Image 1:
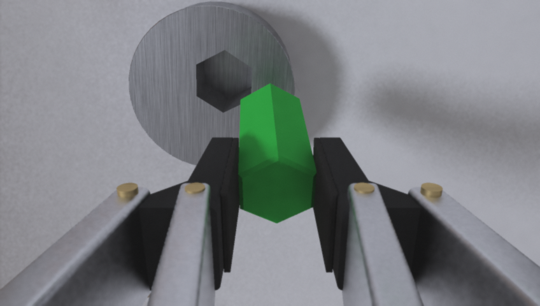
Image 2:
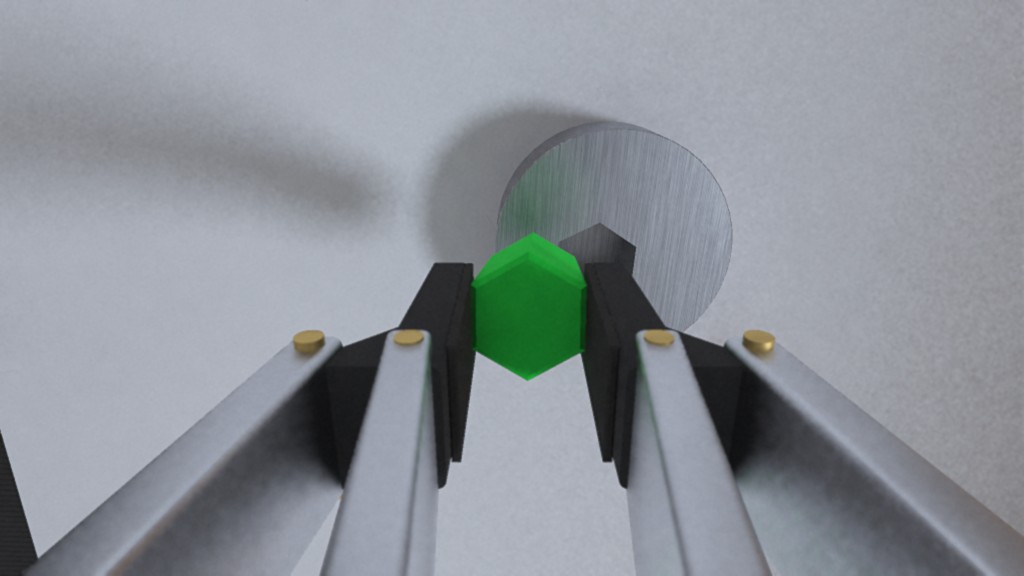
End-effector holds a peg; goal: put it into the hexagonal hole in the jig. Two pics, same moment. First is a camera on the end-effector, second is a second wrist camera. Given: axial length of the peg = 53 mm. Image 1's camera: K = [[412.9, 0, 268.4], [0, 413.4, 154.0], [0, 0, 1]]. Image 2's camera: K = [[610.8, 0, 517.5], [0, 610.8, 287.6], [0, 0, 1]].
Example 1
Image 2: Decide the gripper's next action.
Tilt the peg's back end 10.5 degrees to the far side, pivoting on its tip. Twist it 3.8 degrees clockwise, as seen from its back end. Move the peg 19.8 mm right and 10.7 mm to the far side. Then slide it straight in.
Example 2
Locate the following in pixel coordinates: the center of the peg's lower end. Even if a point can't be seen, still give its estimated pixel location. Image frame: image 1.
(269, 112)
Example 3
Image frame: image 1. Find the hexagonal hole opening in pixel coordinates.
(223, 82)
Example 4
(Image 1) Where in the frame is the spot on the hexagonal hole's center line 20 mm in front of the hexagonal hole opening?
(219, 93)
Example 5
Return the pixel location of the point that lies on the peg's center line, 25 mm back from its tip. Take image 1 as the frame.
(273, 145)
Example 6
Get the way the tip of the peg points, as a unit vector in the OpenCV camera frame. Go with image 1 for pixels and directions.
[-0.04, -0.56, 0.83]
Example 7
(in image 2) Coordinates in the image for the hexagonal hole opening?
(595, 266)
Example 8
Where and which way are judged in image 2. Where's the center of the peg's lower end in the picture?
(532, 279)
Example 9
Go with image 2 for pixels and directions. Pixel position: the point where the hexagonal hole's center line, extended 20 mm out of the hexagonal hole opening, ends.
(602, 285)
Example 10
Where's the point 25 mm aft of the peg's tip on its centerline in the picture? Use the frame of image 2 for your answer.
(531, 294)
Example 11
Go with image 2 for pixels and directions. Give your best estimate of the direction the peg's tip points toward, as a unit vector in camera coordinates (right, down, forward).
[0.04, -0.17, 0.99]
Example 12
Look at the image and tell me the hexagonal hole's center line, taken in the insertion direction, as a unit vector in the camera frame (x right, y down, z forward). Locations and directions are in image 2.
[0.00, -0.34, 0.94]
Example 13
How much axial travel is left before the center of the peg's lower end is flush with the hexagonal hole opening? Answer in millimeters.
29.7 mm
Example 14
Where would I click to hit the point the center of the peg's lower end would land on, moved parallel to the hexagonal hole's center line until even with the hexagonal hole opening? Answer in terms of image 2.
(530, 250)
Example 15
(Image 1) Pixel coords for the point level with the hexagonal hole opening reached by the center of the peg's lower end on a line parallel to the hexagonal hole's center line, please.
(269, 93)
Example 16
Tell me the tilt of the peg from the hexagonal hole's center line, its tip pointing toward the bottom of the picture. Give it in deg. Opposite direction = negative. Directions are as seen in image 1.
-10.1
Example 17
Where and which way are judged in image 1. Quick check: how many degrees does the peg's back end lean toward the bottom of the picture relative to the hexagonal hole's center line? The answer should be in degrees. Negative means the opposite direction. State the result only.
10.1
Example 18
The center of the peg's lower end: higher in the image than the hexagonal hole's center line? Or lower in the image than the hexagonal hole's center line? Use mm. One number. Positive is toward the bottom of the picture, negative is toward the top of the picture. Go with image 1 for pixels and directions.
5.4
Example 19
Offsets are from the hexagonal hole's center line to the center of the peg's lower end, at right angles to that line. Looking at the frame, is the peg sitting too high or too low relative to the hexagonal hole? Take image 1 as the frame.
Too low
